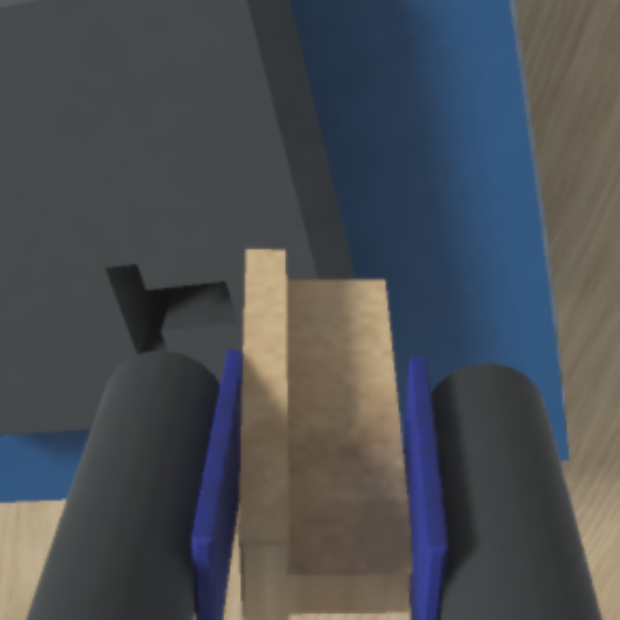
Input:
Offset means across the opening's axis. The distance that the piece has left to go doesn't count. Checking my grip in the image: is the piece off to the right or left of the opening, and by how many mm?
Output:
Right, 17 mm
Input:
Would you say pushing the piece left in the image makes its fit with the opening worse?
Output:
No
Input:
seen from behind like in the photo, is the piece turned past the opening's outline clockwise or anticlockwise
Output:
clockwise
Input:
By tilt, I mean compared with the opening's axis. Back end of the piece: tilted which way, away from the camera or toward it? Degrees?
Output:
Away from the camera, 2°
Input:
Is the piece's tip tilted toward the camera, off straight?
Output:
Yes.
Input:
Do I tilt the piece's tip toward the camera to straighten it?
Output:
No.
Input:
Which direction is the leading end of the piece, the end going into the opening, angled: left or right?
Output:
left
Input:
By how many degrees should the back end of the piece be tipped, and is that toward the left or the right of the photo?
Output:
8°, toward the left.
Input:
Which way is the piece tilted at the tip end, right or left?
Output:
Left
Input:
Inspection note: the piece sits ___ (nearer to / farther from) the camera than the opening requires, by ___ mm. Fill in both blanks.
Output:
Nearer to, 21 mm
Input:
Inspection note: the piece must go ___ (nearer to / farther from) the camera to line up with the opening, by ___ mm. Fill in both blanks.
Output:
Farther from, 21 mm
